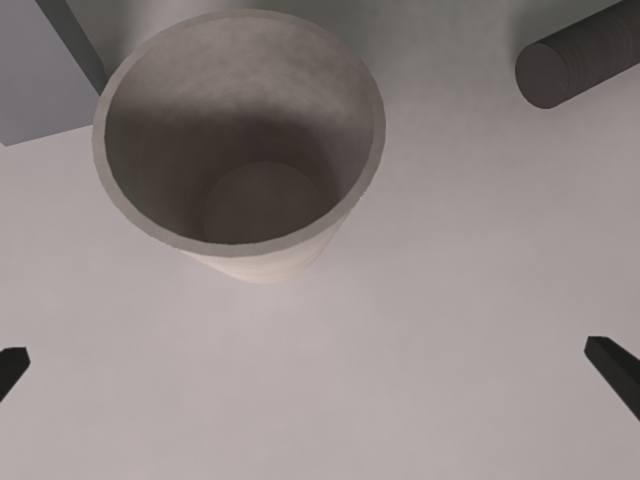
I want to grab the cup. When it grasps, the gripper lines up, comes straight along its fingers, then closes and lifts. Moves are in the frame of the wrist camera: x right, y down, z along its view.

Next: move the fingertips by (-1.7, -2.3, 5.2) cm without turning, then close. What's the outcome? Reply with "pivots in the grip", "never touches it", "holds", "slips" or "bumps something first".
slips

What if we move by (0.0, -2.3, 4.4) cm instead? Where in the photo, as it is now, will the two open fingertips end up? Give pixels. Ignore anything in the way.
(126, 236) and (498, 231)
